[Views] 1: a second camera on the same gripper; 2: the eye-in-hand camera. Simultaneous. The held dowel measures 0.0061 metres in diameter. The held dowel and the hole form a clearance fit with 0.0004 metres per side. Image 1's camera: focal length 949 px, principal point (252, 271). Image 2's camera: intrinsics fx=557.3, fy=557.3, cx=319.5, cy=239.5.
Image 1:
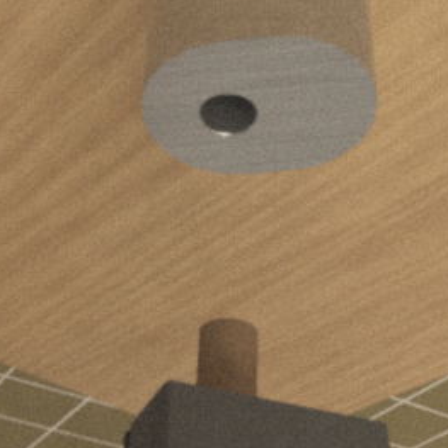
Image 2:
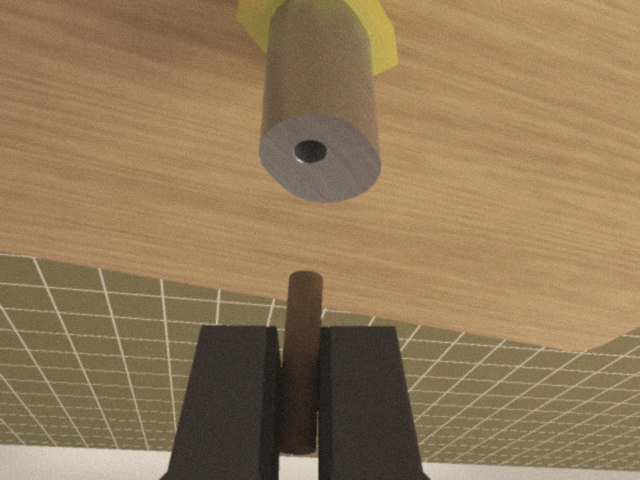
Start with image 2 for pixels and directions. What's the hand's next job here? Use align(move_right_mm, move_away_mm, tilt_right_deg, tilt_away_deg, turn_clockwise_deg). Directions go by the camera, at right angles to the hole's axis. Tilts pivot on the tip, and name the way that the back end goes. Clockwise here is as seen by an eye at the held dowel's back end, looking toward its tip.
align(0.6, -0.9, 2, 0, 0)
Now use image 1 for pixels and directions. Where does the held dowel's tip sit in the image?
(228, 332)
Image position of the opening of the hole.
(228, 115)
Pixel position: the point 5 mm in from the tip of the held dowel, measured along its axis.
(227, 376)
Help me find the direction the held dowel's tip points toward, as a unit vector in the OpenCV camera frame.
[0.02, -0.85, 0.53]
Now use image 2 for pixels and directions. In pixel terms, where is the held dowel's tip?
(306, 279)
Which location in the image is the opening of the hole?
(310, 152)
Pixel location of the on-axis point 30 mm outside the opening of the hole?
(309, 279)
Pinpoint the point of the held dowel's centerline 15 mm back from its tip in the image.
(301, 359)
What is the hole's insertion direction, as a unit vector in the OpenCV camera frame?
[0.00, -0.83, 0.56]
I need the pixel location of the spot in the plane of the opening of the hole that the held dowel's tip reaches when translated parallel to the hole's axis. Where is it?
(307, 155)
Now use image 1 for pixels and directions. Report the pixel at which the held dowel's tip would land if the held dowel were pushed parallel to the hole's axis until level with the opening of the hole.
(233, 120)
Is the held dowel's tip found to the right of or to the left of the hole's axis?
Right
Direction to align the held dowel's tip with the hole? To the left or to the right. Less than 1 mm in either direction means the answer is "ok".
ok
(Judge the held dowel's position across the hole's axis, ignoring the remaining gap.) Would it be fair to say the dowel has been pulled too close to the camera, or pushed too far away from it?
pushed
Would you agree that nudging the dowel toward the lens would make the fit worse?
No
